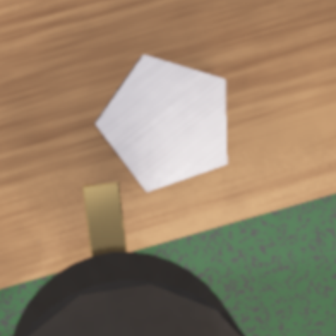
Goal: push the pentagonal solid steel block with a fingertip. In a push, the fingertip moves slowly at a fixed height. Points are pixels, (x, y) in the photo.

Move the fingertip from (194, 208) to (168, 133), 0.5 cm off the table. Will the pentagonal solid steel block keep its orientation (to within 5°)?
Yes

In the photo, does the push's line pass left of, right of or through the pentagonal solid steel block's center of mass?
Through it

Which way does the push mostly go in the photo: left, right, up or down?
up
